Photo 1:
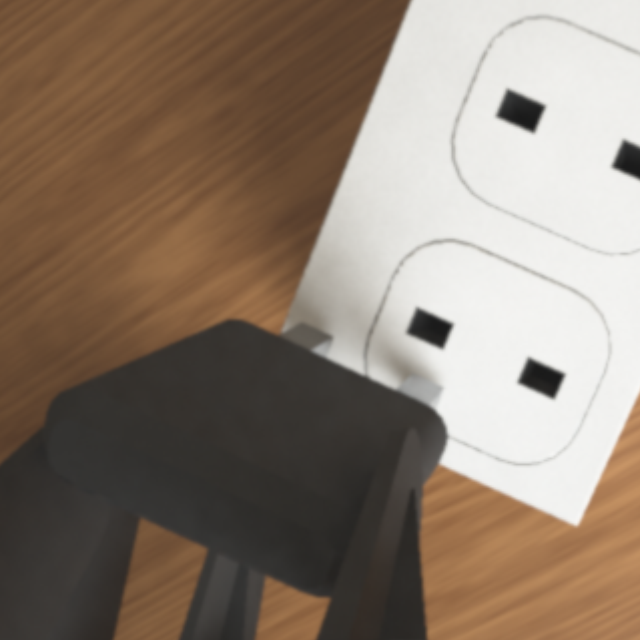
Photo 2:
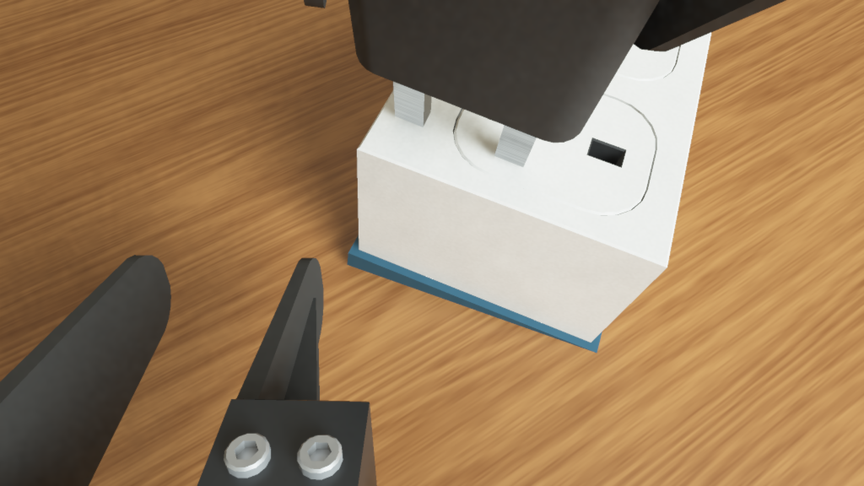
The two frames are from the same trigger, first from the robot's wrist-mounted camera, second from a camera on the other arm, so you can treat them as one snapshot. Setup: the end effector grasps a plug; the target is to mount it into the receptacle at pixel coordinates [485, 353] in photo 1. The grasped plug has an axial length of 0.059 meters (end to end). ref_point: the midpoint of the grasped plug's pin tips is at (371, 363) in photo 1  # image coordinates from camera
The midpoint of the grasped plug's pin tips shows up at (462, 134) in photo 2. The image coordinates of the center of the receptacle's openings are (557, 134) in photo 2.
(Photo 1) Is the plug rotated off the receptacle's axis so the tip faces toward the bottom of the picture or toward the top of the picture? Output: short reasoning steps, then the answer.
Tip at (371, 363)
50 mm back along its center line: (230, 472)
If it were straight, that would be at (251, 388)
The difference has a component of 85.7 px toward the bottom of the picture
At about 8.03 px/mm, that's 85.7 / 8.03 = 10.7 mm
Its rear end leans asin(10.7 / 50) = 12° that way, so its tip points toward the top of the picture
=> up
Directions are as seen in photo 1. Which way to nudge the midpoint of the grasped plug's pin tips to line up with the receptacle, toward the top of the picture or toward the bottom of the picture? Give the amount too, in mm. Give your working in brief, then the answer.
Tip at (371, 363), receptacle at (485, 353)
Gap along the axis ≈ 0.9 mm
Pushed straight in, it lands at (372, 363)
Its miss has a component of 10.5 px toward the bottom of the picture
Scale that way ≈ 5.53 px/mm
Offset = 10.5 / 5.53 = 1.9 mm
=> up, 1.9 mm
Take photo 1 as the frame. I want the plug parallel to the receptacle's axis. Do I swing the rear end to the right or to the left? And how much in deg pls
right, 4°
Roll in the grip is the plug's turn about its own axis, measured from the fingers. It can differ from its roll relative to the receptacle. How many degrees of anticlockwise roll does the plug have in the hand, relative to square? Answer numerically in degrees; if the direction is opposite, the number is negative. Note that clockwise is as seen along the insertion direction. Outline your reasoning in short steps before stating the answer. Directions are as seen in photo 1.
Across its tip, its midline runs from (300, 331) to (442, 396)
Square in the fingers, that would run from (297, 359) to (447, 367)
So it's rolled about 22° clockwise
=> -22
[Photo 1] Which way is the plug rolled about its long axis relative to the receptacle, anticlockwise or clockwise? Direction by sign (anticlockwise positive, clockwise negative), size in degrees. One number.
-1
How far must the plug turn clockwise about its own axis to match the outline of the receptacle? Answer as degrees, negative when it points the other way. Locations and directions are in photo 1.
-1
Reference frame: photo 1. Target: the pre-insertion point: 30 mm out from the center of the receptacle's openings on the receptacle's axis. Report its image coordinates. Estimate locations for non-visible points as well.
(453, 363)
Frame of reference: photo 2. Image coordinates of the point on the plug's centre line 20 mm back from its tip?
(472, 77)
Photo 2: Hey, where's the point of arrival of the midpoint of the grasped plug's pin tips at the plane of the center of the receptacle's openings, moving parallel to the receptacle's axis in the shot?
(461, 137)
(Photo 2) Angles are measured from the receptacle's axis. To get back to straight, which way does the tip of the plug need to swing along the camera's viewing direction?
Toward the camera
